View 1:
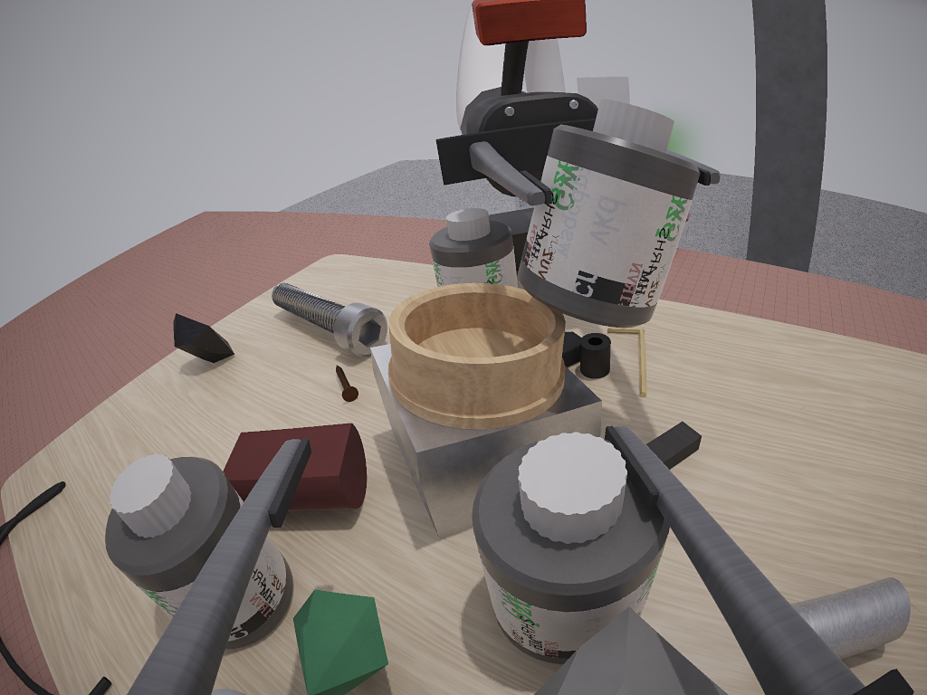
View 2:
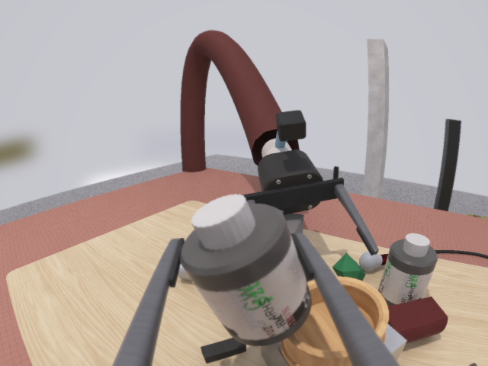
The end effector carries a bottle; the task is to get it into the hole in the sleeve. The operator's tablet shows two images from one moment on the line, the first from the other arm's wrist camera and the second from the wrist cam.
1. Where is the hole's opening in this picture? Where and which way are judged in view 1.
(477, 316)

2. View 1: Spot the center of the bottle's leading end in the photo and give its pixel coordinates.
(584, 297)

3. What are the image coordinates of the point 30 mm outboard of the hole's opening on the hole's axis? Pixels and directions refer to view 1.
(477, 238)

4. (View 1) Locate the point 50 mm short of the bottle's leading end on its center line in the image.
(623, 163)

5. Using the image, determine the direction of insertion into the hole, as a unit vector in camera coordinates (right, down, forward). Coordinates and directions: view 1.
[0.00, 0.87, 0.49]

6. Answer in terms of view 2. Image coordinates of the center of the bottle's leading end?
(267, 309)

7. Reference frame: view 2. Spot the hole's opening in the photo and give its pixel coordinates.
(335, 311)

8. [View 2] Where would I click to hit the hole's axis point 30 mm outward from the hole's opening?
(337, 274)

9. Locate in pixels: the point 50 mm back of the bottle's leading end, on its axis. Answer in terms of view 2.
(234, 244)

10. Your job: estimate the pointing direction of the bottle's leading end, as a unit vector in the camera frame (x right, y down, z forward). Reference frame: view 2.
[0.36, 0.87, 0.34]

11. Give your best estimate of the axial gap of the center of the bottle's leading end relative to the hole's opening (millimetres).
8.9 mm

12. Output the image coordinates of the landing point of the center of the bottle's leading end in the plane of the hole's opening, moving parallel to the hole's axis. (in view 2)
(269, 319)

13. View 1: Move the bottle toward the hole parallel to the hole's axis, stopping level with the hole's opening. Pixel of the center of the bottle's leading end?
(581, 319)

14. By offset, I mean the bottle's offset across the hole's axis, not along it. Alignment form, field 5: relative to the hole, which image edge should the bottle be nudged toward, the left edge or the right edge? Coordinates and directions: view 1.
Left edge

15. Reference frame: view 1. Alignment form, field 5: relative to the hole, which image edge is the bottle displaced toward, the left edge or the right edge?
Right edge

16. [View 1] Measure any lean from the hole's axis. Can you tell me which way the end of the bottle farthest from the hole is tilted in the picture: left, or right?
Right

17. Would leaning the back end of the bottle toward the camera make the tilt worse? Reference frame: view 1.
No

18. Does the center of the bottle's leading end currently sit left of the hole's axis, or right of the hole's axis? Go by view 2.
Left
